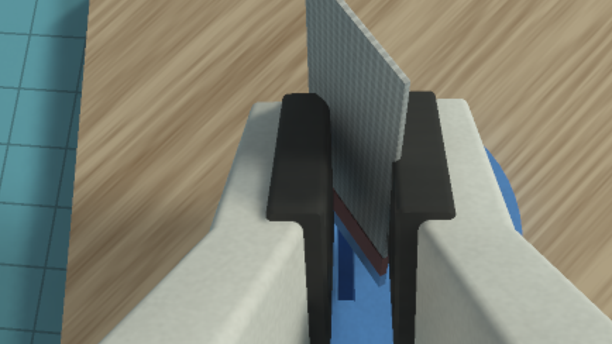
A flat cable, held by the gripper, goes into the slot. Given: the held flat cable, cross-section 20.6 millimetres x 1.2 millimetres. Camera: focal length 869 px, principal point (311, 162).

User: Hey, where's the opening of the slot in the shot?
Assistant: (344, 232)
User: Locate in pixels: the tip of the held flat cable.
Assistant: (346, 234)
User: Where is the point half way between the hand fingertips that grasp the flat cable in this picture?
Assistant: (359, 163)
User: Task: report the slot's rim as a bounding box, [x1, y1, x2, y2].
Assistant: [336, 168, 353, 299]
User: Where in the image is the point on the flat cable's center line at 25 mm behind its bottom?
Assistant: (349, 150)
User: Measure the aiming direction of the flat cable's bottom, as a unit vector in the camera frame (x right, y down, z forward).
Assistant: [0.02, 0.53, 0.85]
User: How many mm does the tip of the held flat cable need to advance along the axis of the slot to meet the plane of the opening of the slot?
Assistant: Unclear when looking along the axis: probably 0 to 8 mm. A side view would settle it.
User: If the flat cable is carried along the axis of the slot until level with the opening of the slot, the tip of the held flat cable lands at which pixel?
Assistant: (347, 239)
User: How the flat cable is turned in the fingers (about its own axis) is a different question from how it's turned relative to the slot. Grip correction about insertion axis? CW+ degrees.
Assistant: +32°
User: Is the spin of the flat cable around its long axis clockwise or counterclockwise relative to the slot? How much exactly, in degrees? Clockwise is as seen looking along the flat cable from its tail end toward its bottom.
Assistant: 32 degrees counterclockwise
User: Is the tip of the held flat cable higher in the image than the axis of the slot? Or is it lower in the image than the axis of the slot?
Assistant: lower
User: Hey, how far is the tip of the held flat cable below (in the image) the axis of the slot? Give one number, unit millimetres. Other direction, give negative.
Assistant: 1
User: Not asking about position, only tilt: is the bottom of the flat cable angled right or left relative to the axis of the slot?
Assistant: left
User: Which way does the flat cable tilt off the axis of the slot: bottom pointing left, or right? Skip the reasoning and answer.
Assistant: left
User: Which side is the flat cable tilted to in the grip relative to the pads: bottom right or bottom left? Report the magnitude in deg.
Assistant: 2 degrees left
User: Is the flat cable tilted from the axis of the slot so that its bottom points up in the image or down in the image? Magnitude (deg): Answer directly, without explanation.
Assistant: 15 degrees down
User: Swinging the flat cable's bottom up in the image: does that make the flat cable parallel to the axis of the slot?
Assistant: yes
